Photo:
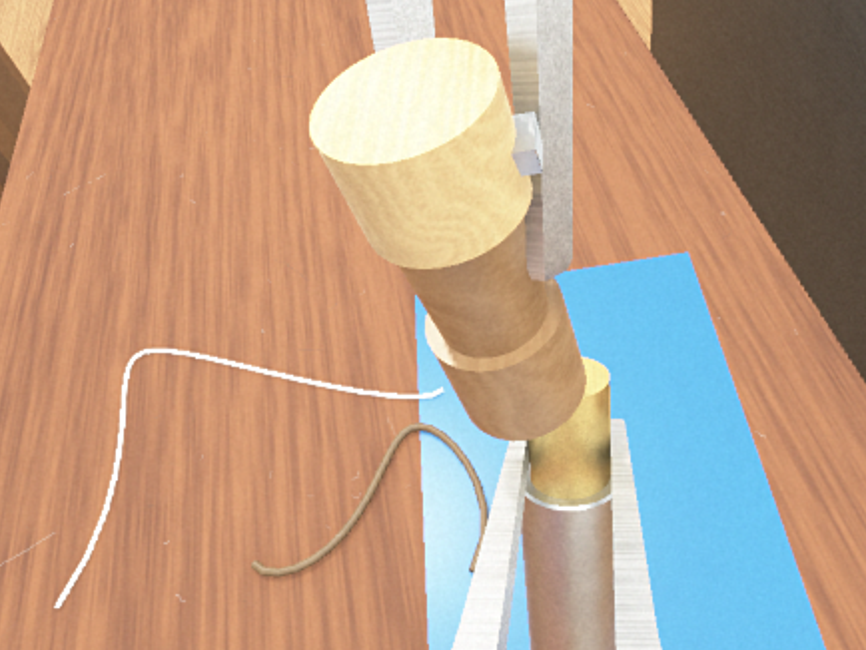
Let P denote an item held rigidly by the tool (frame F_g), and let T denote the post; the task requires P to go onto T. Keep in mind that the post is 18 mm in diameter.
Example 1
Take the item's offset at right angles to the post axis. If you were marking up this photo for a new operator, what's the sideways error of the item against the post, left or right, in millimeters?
Left, 8.5 mm
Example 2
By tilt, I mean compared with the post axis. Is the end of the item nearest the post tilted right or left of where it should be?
right
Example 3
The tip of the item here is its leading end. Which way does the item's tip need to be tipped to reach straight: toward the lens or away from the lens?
Toward the lens, by 25°.
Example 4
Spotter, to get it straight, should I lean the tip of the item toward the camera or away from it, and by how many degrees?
Toward the camera, 25°
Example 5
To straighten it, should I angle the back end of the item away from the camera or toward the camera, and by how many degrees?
Away from the camera, 25 degrees
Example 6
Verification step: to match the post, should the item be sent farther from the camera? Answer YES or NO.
YES
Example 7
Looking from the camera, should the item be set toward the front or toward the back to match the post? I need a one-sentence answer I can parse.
It should be set toward the back.
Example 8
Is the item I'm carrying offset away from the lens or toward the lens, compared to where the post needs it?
It's offset toward the lens.
